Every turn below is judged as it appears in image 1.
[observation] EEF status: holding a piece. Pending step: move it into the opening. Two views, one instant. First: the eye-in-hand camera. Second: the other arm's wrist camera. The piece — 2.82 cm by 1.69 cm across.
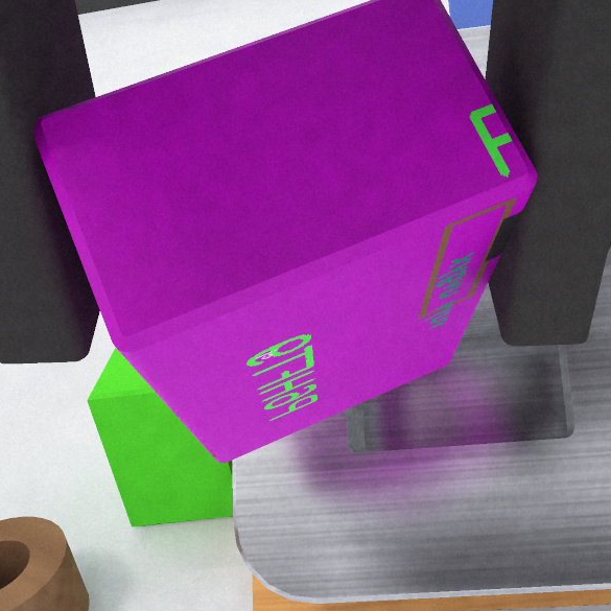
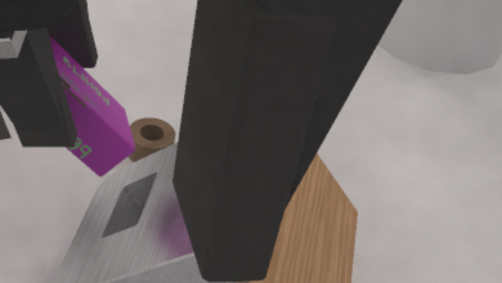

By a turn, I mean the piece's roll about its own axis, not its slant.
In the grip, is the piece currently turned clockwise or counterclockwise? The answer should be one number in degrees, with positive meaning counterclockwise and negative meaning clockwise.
22

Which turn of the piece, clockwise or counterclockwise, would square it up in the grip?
Clockwise
